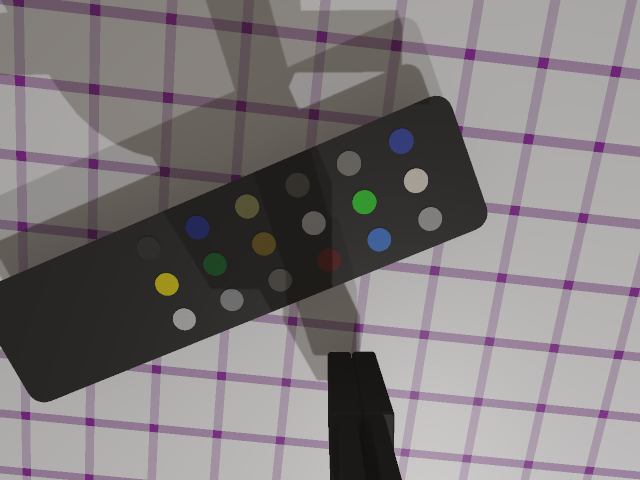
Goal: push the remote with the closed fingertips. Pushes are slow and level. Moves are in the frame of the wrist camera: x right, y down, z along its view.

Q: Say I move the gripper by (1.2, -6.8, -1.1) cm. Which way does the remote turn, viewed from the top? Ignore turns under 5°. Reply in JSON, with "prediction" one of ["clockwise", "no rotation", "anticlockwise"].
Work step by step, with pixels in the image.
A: The push goes from (351, 386) to (395, 173).
In the image, it goes mostly up.
The center of mass is at (233, 253). Projected to the push's height, it's at (230, 256).
The push's line passes right of the center of mass.
Pushing up, right of the center of mass, turns it counterclockwise.
Answer: {"prediction": "anticlockwise"}
